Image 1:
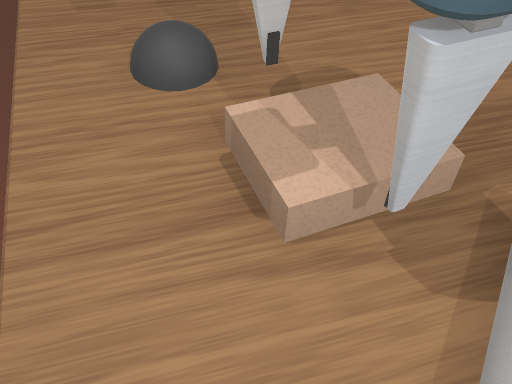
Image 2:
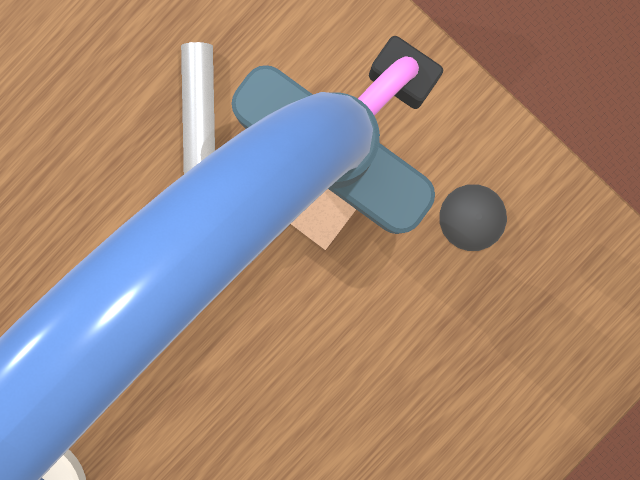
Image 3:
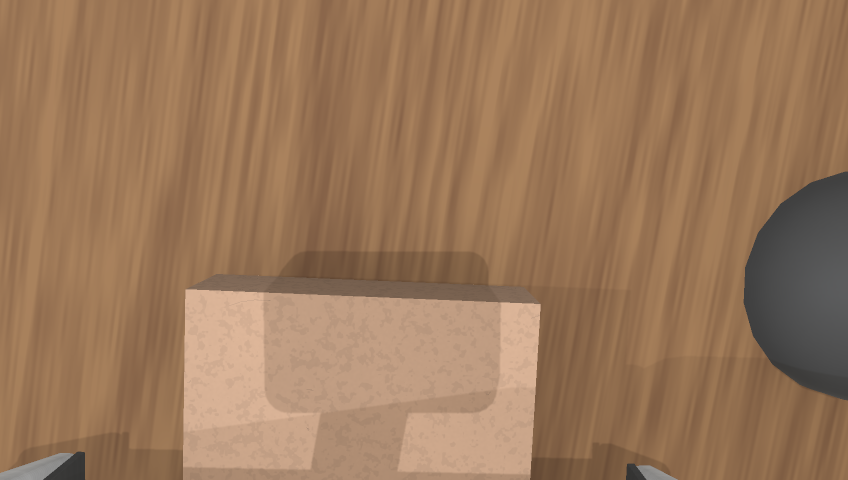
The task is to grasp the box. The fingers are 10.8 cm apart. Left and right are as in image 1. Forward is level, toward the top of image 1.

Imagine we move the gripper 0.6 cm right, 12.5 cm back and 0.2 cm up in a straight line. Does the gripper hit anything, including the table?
No
